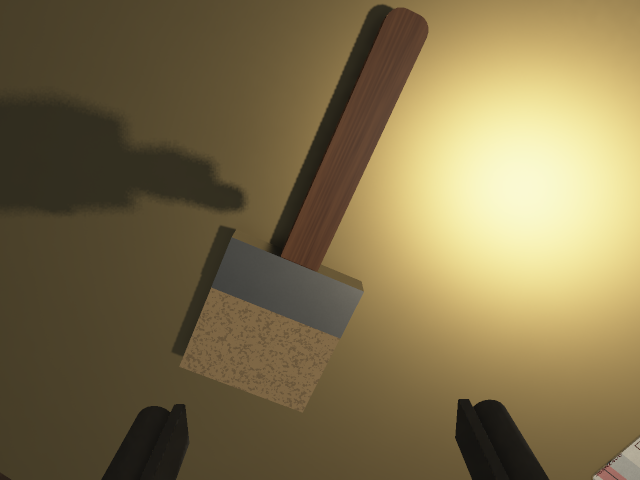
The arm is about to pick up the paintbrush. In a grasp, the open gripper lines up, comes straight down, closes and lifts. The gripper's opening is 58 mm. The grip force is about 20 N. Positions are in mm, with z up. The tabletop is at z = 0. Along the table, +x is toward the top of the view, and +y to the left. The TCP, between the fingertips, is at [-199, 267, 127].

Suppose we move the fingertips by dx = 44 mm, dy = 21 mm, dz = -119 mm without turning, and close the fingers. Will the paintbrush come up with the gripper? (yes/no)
no

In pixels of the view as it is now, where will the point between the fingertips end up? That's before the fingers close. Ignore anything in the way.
[270, 152]

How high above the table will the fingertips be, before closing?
9 mm
